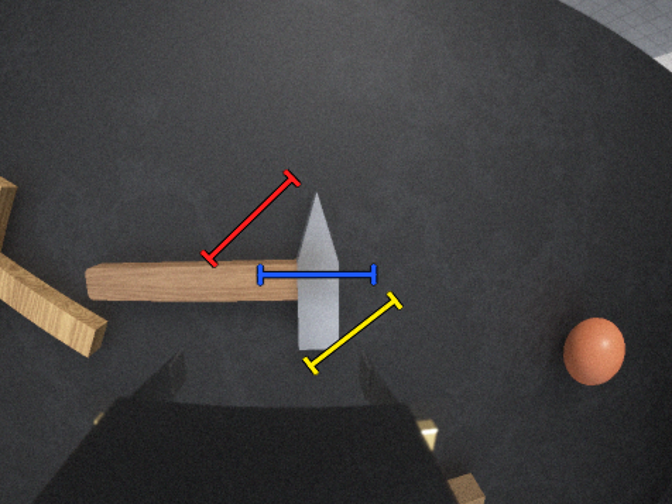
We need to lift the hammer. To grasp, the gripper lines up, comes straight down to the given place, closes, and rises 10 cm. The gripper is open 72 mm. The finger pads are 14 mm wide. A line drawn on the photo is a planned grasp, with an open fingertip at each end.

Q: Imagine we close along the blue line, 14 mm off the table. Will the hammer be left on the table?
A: Yes.
